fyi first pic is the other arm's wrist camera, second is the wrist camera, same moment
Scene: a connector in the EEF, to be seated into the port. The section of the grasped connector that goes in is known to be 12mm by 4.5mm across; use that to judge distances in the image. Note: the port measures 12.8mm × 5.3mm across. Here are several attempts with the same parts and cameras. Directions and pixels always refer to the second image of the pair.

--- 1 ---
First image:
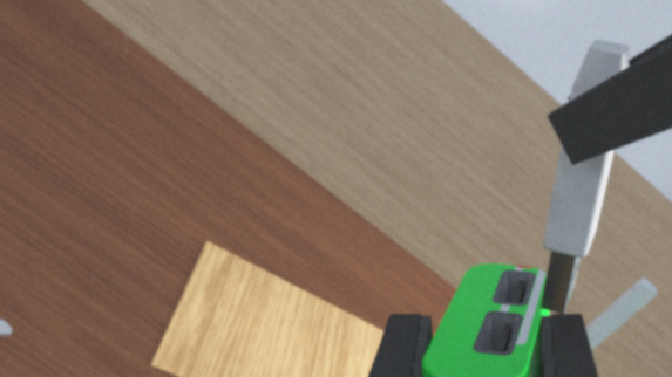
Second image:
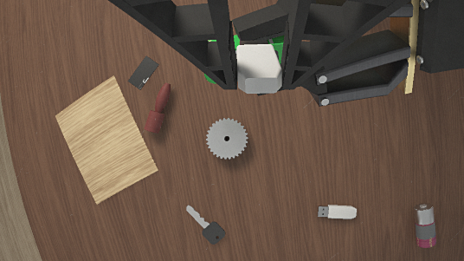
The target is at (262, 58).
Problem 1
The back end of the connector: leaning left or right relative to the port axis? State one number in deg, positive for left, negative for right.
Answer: 0

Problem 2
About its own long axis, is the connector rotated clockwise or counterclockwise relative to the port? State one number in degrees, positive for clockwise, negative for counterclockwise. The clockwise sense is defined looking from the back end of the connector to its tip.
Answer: 4

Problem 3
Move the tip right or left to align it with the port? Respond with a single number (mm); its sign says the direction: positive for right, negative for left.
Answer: 2.6

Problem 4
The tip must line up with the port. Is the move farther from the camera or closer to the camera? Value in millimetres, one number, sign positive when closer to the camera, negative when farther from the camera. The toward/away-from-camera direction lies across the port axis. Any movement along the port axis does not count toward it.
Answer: -10.7

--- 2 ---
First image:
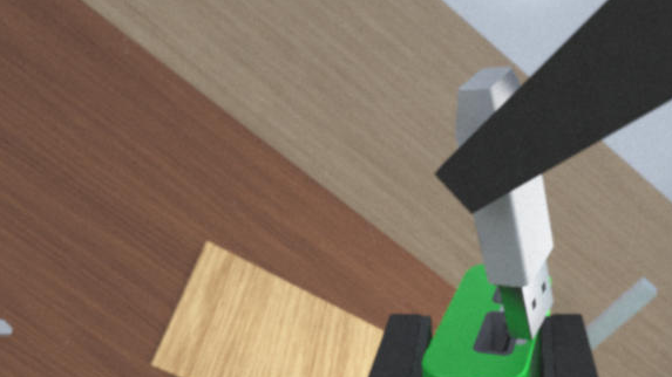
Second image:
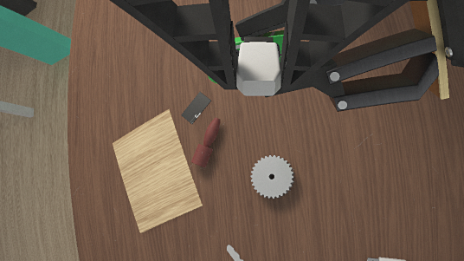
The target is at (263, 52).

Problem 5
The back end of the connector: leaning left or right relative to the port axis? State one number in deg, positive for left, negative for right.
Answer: -7

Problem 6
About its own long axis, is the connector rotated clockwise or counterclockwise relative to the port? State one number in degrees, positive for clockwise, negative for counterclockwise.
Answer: 12

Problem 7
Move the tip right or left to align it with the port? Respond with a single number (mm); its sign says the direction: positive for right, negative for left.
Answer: 1.7

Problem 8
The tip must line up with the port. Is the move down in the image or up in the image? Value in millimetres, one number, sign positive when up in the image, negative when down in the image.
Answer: -5.8

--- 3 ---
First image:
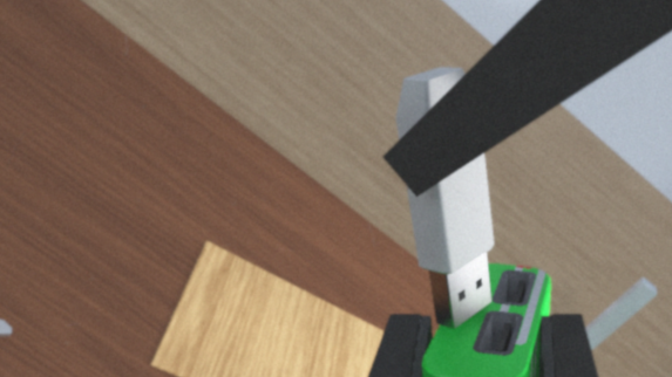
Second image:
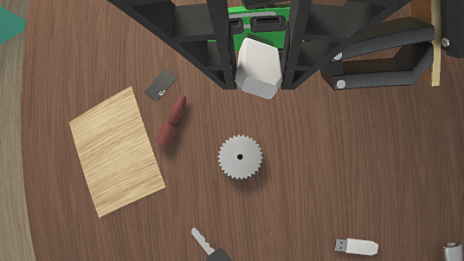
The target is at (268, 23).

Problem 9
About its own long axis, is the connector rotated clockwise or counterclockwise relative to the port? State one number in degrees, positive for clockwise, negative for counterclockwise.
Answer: 25

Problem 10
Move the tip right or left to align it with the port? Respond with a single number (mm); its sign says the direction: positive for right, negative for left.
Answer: 4.0

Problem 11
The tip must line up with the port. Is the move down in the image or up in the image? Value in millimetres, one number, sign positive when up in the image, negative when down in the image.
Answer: 7.9

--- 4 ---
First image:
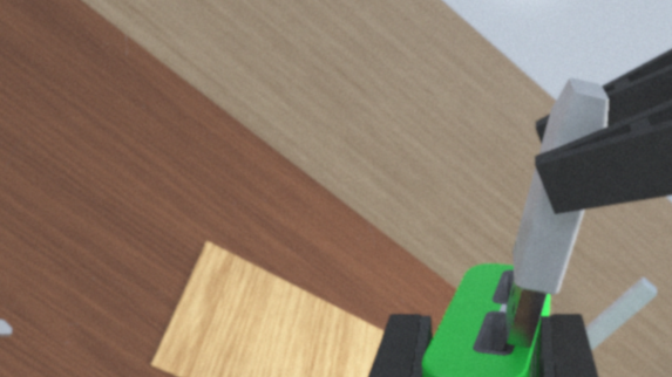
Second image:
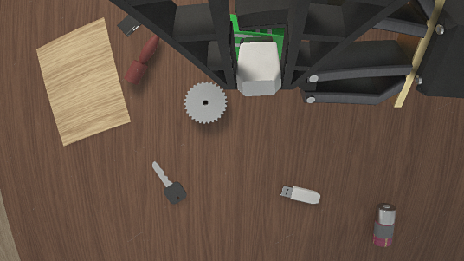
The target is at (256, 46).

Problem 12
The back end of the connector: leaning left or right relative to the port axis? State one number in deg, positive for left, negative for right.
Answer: 0

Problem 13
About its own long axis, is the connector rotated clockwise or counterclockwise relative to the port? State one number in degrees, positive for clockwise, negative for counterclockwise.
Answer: -11

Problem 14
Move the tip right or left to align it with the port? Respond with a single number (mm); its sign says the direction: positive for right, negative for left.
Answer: -0.8

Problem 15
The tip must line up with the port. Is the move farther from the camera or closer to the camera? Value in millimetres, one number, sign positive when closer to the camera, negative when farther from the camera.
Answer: -3.5
